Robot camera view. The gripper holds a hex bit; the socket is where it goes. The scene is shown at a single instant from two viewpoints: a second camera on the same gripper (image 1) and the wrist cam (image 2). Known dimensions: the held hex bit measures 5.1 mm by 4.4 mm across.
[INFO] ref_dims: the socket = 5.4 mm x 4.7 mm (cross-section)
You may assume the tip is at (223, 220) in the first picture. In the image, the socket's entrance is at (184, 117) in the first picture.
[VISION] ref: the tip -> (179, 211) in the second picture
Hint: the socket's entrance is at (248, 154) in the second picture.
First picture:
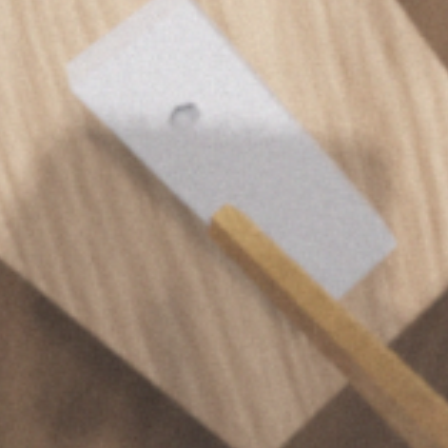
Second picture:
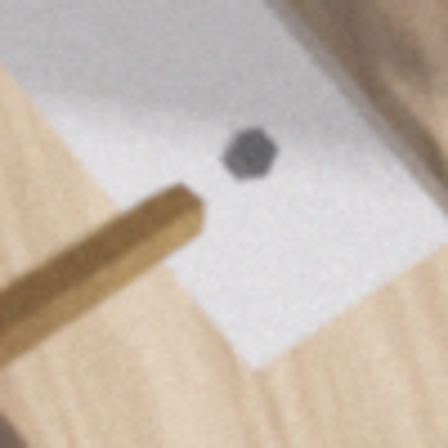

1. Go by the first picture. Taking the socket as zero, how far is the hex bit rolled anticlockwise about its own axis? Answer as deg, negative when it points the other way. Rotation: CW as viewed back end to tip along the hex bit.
14
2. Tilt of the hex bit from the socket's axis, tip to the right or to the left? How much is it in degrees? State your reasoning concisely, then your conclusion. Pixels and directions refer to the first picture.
Tip at (223, 220)
30 mm back along its center line: (349, 345)
If it were straight, that would be at (287, 396)
The difference has a component of 77.0 px to the right
At about 10.0 px/mm, that's 77.0 / 10.0 = 7.7 mm
Its back end leans asin(7.7 / 30) = 15° that way, so its tip points to the left
Final answer: Left, 15 deg
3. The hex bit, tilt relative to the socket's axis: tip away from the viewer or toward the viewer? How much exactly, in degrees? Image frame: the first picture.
Away, 1 deg
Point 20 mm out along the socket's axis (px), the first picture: (212, 191)
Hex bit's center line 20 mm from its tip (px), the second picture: (40, 300)
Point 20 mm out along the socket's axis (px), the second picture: (199, 195)
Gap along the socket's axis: 26.6 mm
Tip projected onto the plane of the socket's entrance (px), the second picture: (248, 154)
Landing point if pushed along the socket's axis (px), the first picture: (184, 117)
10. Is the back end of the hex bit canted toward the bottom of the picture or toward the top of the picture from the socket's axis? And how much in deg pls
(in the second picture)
Down, 8 deg
